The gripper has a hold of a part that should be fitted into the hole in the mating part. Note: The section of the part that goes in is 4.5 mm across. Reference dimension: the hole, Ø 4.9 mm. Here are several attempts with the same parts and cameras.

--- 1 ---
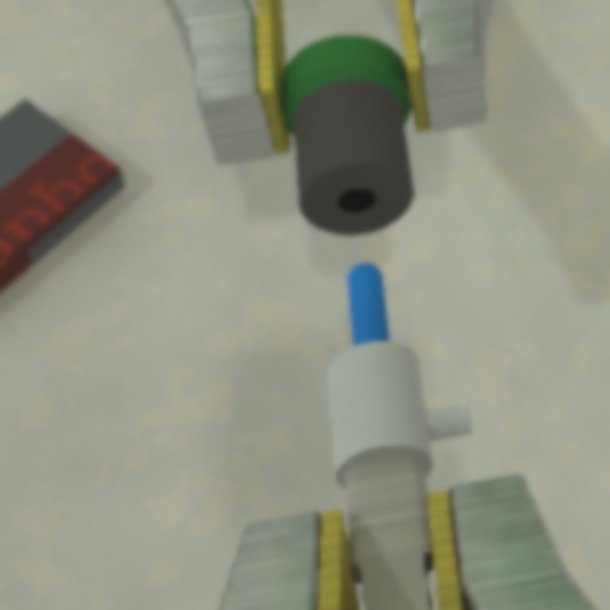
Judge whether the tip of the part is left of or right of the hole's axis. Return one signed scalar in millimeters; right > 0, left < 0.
0.0
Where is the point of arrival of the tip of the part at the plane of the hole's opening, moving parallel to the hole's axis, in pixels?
[357, 201]
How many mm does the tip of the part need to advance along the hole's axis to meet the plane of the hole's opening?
11.4 mm

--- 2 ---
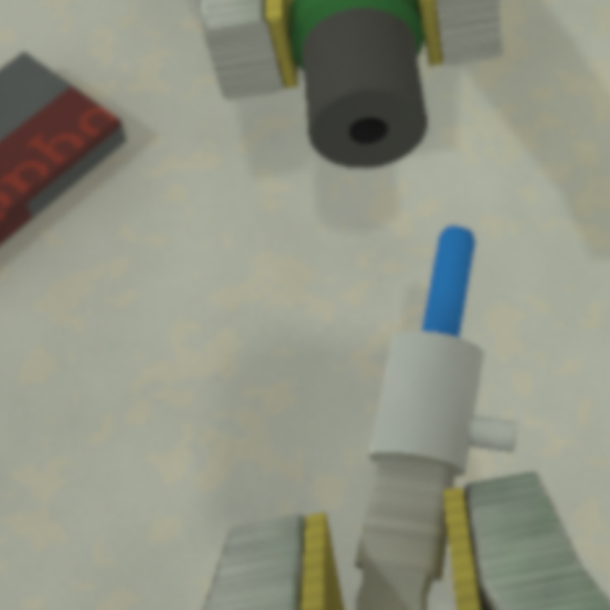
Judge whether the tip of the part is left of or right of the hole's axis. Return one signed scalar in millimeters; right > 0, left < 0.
9.2
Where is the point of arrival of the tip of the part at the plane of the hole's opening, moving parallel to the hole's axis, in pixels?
[441, 129]
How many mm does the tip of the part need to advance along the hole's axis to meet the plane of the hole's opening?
16.5 mm

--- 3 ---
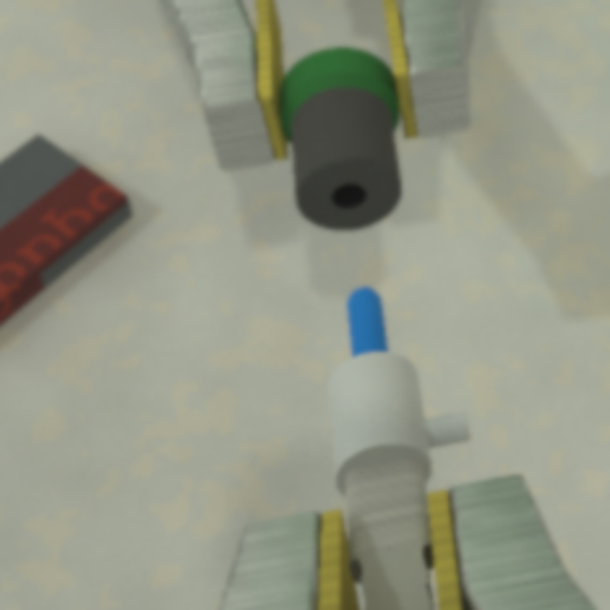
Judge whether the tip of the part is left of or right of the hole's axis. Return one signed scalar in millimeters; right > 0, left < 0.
0.5
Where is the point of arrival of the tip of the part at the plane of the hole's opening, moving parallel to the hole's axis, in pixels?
[350, 176]
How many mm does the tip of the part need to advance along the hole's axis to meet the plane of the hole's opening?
21.5 mm
